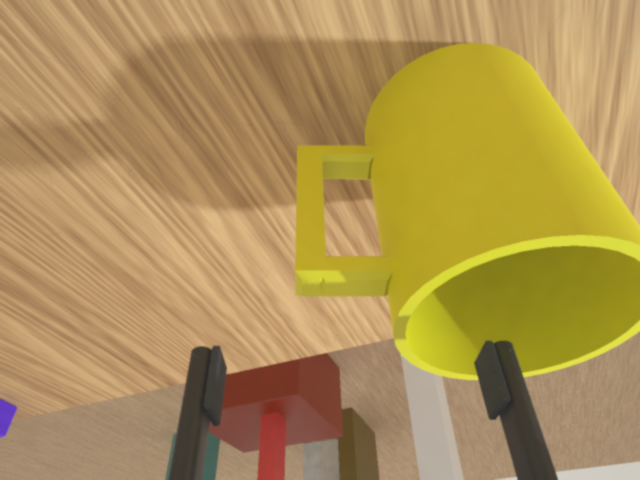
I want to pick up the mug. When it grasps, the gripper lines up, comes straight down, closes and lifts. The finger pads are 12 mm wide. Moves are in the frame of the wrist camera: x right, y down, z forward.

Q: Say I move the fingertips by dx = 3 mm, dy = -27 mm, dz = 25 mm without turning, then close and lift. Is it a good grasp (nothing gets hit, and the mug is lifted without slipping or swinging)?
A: Yes.

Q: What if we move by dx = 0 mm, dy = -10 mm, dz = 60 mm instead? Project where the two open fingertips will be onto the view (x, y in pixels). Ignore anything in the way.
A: (255, 293) and (426, 290)
